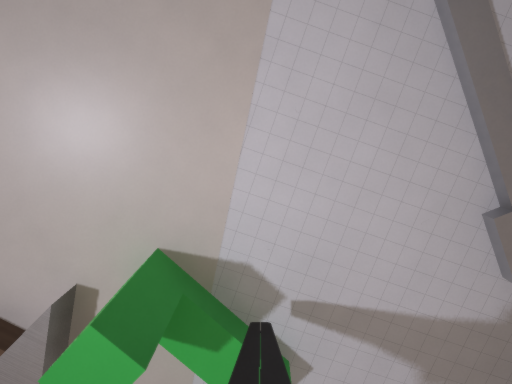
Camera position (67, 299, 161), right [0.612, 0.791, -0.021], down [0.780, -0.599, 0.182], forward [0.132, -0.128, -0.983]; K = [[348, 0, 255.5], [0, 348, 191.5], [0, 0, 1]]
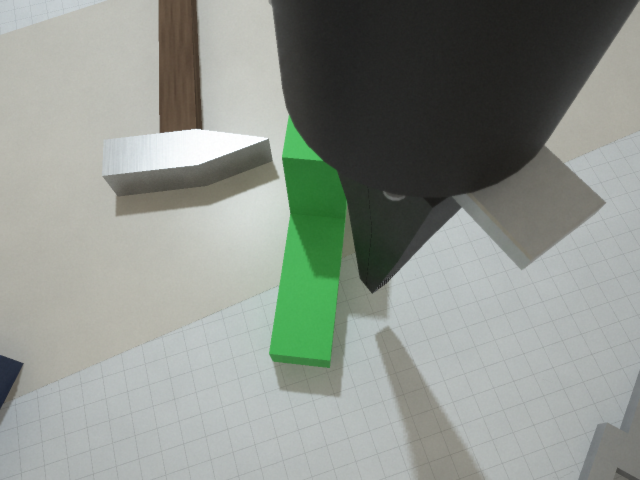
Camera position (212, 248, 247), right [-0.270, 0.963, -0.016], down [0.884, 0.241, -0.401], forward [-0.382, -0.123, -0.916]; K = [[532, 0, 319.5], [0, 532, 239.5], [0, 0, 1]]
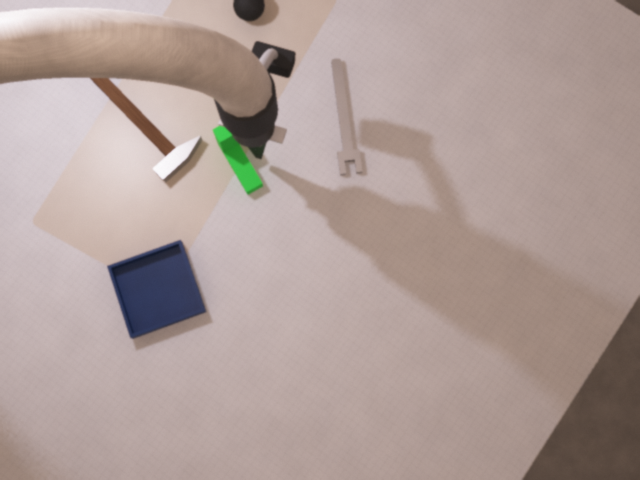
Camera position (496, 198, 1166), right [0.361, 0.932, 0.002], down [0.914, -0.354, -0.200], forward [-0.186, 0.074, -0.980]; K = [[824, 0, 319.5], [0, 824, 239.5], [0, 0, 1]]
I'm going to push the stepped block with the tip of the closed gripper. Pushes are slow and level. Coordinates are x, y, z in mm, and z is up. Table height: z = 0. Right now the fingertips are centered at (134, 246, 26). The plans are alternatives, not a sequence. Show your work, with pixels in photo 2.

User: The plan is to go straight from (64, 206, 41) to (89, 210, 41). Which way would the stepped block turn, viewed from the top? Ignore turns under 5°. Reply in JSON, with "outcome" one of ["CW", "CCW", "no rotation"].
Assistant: Center of mass: (315, 229)
Path: (326, 115) to (320, 161)
The line of the push goes through the center of mass.
That leaves almost no lever to turn it.
Answer: {"outcome": "no rotation"}

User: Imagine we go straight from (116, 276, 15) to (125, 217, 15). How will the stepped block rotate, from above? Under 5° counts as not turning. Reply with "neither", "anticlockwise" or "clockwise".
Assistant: Center of mass: (315, 229)
Path: (442, 271) to (313, 258)
Looking along the push, its line passes 11 mm left of the center of mass.
Pushing on the left turns it clockwise.
Answer: clockwise

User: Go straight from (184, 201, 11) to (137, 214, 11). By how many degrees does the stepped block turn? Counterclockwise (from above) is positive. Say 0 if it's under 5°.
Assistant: Center of mass: (315, 229)
Path: (242, 373) to (301, 281)
Looking along the push, its line passes 6 mm right of the center of mass.
Pushing on the right turns it counterclockwise.
Answer: 21

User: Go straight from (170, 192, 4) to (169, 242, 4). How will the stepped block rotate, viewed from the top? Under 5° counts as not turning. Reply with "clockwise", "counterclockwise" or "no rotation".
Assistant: Center of mass: (315, 229)
Path: (235, 340) to (340, 368)
Looking along the push, its line passes 56 mm right of the center of mass.
Pushing on the right turns it counterclockwise.
Answer: counterclockwise

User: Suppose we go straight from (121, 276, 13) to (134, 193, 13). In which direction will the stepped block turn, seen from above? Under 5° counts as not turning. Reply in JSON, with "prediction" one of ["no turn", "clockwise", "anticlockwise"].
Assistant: Center of mass: (315, 229)
Path: (439, 283) to (260, 264)
Looking along the push, its line passes 17 mm left of the center of mass.
Pushing on the left turns it clockwise.
Answer: {"prediction": "clockwise"}

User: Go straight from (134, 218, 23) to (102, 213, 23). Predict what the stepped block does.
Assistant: Center of mass: (315, 229)
Path: (309, 270) to (318, 205)
The line of the push goes through the center of mass.
That leaves almost no lever to turn it.
Answer: It slides along with almost no turn.

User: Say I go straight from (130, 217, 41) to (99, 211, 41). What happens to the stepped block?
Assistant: Center of mass: (315, 229)
Path: (308, 246) to (316, 179)
Looking along the push, its line passes 1 mm left of the center of mass.
That leaves almost no lever to turn it.
Answer: It slides along with almost no turn.
